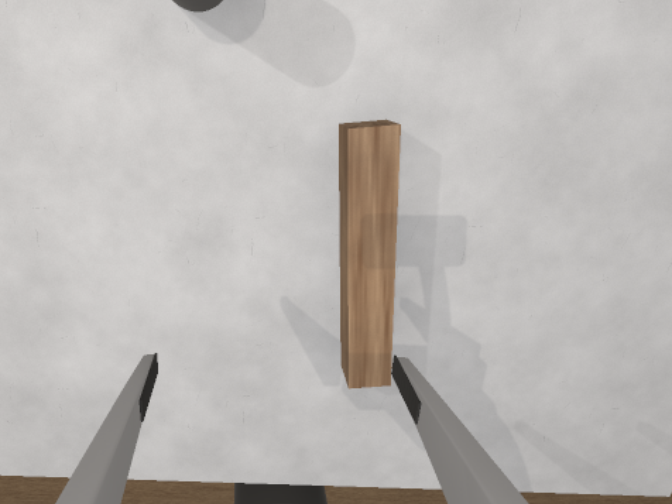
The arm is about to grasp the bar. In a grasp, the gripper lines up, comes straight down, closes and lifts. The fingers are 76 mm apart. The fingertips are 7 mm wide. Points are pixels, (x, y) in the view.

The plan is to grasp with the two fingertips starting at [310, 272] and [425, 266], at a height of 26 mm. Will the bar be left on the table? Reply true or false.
false
